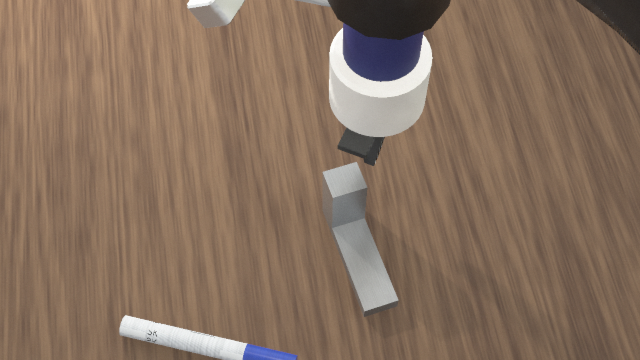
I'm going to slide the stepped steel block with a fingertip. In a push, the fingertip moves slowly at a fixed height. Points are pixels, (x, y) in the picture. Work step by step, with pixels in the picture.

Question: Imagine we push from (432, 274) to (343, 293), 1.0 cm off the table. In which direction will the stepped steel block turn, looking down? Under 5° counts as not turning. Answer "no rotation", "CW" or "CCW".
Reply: Center of mass: (351, 224)
Looking along the push, its line passes 5.2 cm left of the center of mass.
Pushing on the left turns it clockwise.
Answer: CW
